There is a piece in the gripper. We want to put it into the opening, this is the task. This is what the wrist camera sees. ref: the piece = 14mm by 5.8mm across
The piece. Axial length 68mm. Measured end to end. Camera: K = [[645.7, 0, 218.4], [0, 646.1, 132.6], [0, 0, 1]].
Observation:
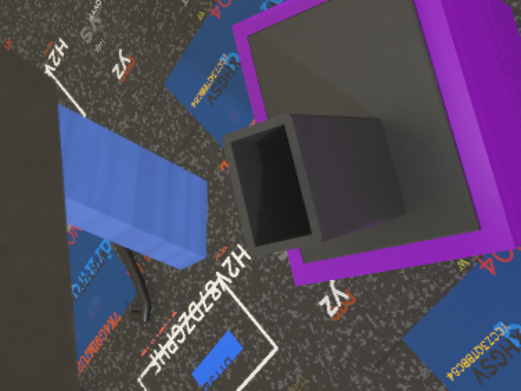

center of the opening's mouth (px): (269, 186)
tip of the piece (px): (198, 226)
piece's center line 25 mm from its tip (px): (69, 166)
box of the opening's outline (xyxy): [230, 124, 312, 246]
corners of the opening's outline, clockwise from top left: (230, 142), (284, 124), (312, 234), (255, 246)
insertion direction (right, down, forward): [0.57, 0.00, 0.82]
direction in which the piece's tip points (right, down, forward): [0.72, 0.42, 0.55]
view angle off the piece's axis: 54.2°
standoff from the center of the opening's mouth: 21.3 mm
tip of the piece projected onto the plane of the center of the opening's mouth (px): (265, 212)
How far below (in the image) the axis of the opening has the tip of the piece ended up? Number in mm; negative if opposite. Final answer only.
4.8
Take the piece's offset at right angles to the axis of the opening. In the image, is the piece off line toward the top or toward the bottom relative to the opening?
Toward the bottom
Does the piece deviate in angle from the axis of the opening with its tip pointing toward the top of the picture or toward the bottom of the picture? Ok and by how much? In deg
down, 28.1°
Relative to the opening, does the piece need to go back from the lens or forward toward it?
Forward toward the lens, 1.8 mm.
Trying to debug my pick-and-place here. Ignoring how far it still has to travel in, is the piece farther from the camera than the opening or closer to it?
Farther
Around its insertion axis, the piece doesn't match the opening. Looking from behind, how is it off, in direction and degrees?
Counter-clockwise by 9.1°
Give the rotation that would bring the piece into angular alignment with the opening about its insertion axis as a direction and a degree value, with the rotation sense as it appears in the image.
clockwise 9.1 deg
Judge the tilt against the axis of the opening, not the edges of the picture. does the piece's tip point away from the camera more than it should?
no
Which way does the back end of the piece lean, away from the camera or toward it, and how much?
Away from the camera, 11.9 degrees.
